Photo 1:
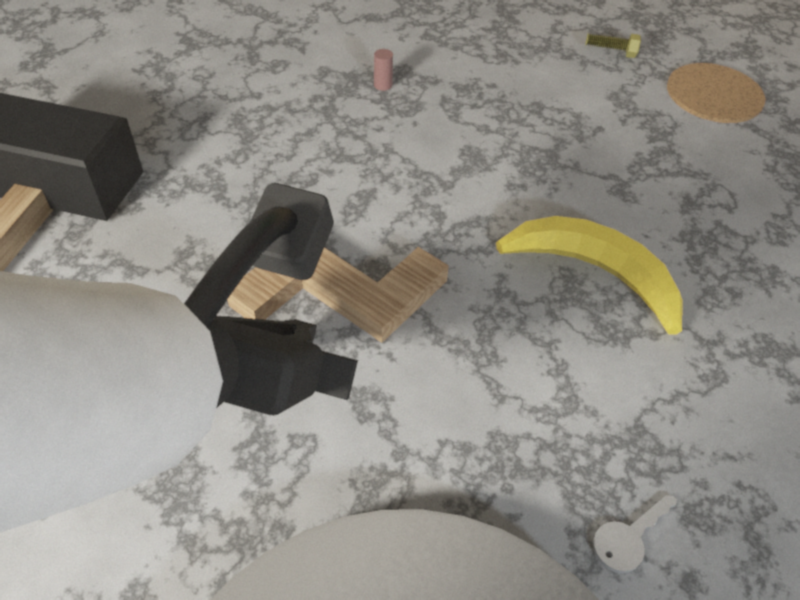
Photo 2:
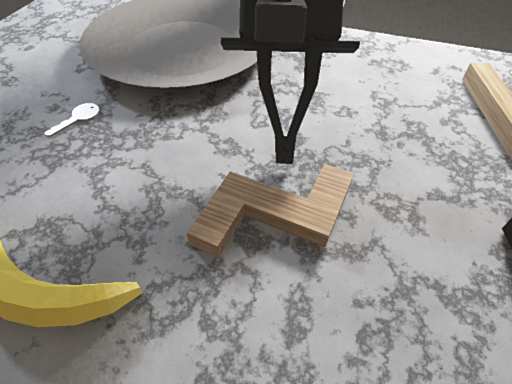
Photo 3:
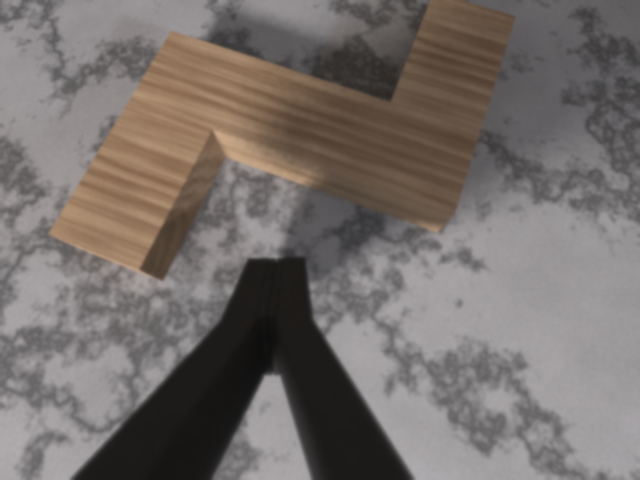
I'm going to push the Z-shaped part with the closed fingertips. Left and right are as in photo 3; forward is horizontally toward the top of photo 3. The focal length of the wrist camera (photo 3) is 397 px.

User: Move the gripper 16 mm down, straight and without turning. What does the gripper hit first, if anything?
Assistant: The table

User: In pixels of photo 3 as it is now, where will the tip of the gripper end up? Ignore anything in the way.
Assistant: [283, 293]

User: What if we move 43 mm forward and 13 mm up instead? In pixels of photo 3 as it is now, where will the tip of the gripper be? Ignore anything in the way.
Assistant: [278, 118]

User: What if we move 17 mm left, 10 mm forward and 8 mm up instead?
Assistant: [210, 238]

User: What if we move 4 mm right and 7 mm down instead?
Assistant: [294, 288]
